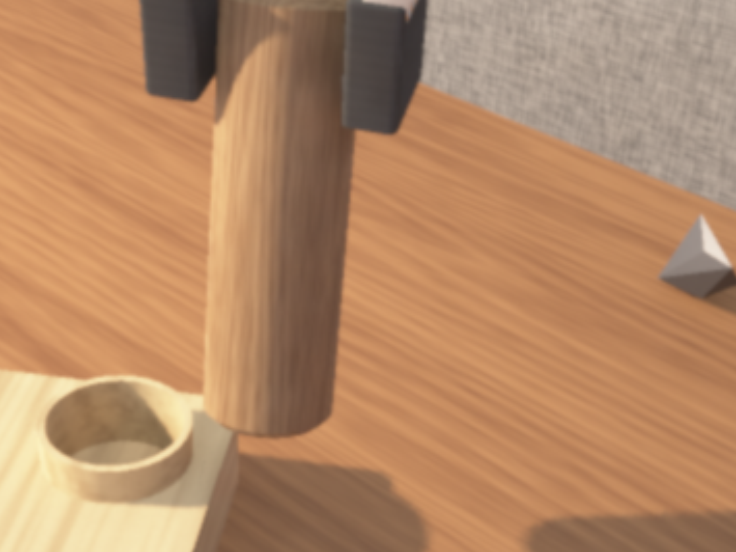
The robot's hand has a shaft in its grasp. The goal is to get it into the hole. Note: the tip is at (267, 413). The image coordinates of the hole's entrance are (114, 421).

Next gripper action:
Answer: Swing the shaft's rear end 3 degrees left and 12 degrees towards the camera, pivoting on its tip. Move the shaft 31.7 mm left and 9.4 mm away from the camera. Then push it straight in.

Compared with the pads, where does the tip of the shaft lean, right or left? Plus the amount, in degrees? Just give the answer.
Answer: right, 2 degrees
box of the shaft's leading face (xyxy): [212, 390, 322, 438]
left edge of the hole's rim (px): (44, 423)
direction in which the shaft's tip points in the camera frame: [-0.08, 0.92, 0.39]
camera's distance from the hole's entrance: 28.3 cm

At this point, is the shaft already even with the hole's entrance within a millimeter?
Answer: no
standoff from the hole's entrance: 8.2 mm
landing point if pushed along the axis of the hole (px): (266, 444)
